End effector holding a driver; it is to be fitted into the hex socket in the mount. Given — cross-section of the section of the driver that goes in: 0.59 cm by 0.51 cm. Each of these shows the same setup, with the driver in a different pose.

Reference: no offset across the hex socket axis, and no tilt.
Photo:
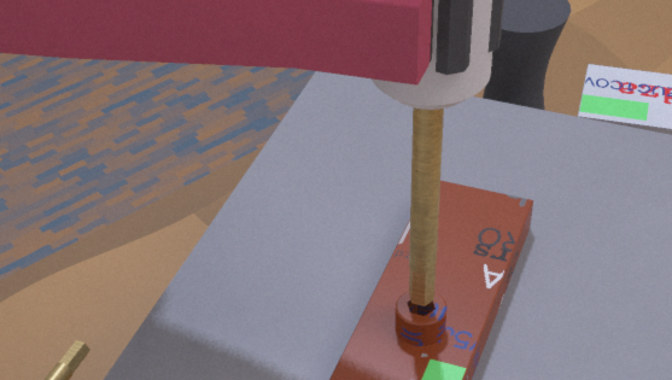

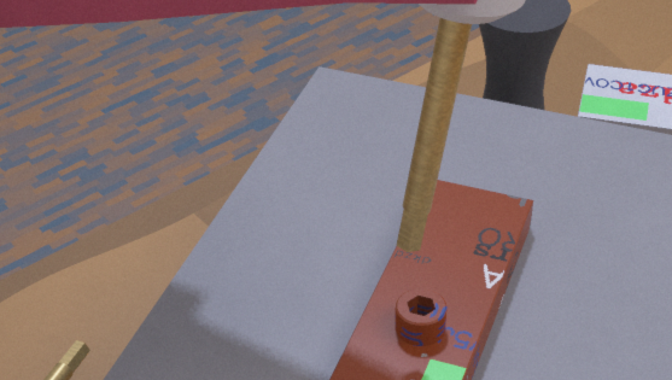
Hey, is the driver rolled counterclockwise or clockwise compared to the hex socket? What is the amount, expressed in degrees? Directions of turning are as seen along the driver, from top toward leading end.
Clockwise, 19 degrees
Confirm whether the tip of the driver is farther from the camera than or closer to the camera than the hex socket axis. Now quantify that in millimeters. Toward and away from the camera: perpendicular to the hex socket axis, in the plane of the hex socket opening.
Closer, 1.2 mm

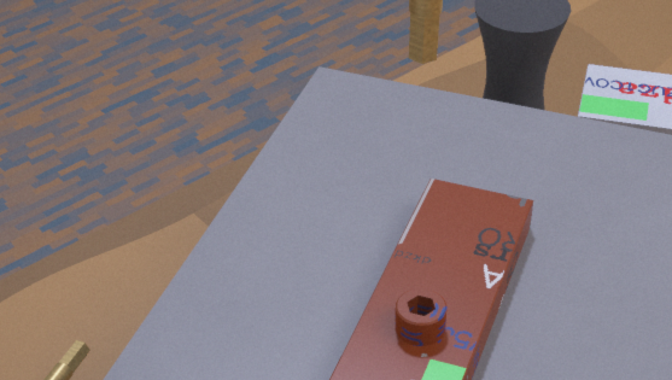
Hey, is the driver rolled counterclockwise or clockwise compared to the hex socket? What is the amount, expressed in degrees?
Clockwise, 16 degrees
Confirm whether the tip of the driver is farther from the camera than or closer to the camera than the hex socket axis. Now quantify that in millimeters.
Closer, 0.2 mm

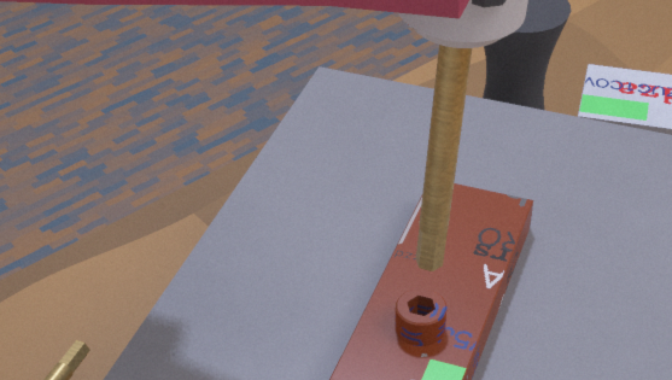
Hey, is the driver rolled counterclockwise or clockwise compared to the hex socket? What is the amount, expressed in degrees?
0 degrees
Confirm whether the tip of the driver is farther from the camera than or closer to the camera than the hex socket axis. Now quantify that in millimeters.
Closer, 5.6 mm
